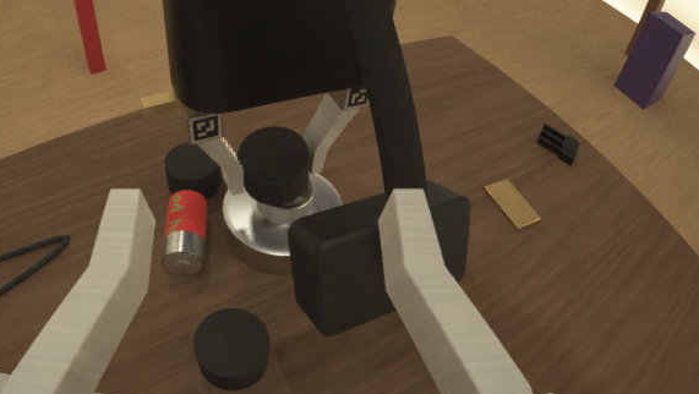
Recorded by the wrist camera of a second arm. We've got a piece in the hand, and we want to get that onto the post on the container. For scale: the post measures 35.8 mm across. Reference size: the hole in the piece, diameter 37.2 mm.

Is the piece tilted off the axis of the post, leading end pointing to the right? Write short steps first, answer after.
Leading end at (275, 176)
20 mm back along its center line: (273, 157)
If it were straight, that would be at (277, 151)
The difference has a component of 4.0 px to the left
At about 1.77 px/mm, that's 4.0 / 1.77 = 2.3 mm
Its back end leans asin(2.3 / 20) = 7° that way, so its leading end points to the right
Answer: Yes
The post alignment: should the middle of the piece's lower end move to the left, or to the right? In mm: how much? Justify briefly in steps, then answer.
Leading end at (275, 176), post at (285, 187)
Gap along the axis ≈ 10.0 mm
Pushed straight on, it lands at (275, 188)
Its miss has a component of 10.2 px to the left
Scale that way ≈ 1.62 px/mm
Offset = 10.2 / 1.62 = 6.3 mm
Answer: 6.3 mm right
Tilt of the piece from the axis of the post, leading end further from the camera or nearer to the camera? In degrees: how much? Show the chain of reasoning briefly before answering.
Leading end at (275, 176)
20 mm back along its center line: (273, 157)
If it were straight, that would be at (277, 151)
The difference has a component of 5.3 px nearer to the camera
At about 1.19 px/mm, that's 5.3 / 1.19 = 4.5 mm
Its back end leans asin(4.5 / 20) = 13° that way, so its leading end points further from the camera
Answer: 13° further
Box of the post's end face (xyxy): [257, 168, 312, 208]
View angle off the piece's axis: 33°
